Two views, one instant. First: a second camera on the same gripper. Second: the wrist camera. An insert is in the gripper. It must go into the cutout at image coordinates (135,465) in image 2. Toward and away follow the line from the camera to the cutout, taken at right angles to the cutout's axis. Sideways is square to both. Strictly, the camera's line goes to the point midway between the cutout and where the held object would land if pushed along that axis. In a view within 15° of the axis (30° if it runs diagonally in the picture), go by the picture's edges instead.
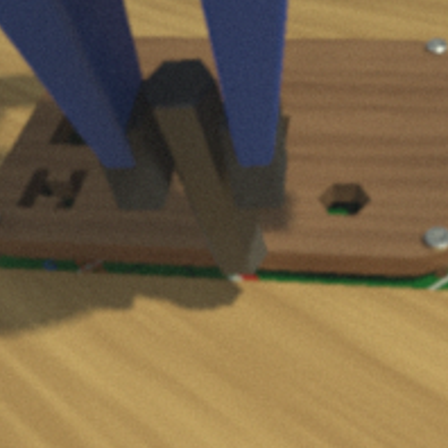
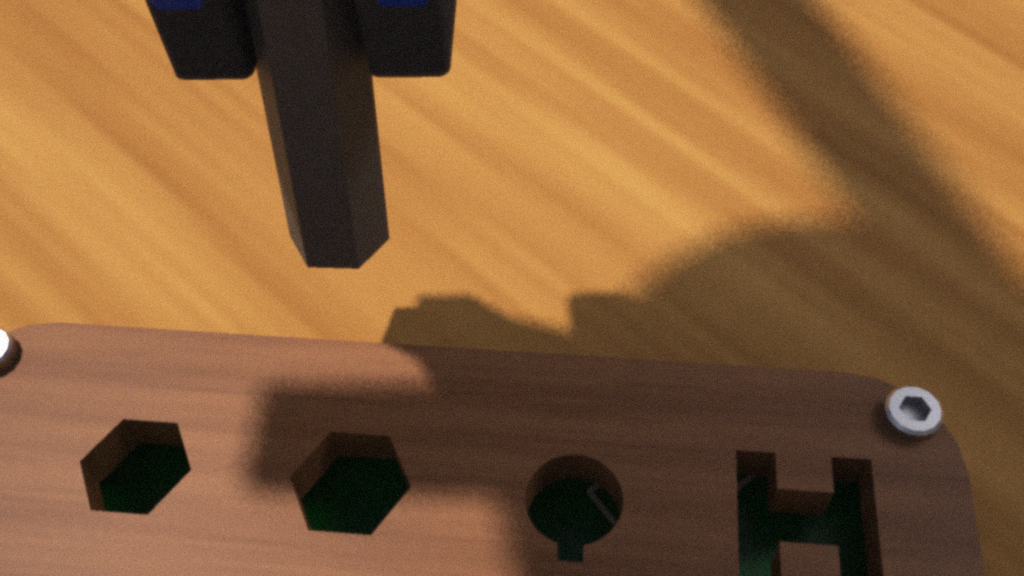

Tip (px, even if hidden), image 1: (240, 255)
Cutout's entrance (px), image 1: (344, 199)
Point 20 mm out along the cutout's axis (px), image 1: (343, 131)
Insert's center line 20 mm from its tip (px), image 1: (218, 195)
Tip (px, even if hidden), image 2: (340, 240)
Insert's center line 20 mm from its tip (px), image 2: (319, 108)
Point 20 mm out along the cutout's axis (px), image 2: (68, 377)
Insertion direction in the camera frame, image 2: [0.04, 0.58, 0.81]
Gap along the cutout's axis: 8.5 mm
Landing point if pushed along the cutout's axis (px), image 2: (351, 280)
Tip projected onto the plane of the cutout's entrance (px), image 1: (246, 280)

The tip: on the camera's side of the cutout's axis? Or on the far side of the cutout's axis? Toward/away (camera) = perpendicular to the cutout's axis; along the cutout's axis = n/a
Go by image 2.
Far side

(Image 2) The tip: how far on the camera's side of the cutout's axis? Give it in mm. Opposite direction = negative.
-11.5

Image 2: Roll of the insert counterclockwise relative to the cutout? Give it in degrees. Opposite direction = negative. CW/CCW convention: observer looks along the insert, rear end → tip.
4

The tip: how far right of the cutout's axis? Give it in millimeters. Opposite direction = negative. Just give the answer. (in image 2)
32.7

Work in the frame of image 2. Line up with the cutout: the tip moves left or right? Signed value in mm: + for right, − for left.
-32.7

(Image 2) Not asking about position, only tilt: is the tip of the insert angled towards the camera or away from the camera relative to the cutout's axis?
Towards

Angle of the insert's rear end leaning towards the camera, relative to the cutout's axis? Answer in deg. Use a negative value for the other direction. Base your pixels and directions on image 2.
-6

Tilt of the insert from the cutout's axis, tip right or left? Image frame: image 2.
Left

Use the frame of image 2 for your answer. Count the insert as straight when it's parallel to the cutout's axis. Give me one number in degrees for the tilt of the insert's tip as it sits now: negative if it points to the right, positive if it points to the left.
+6°
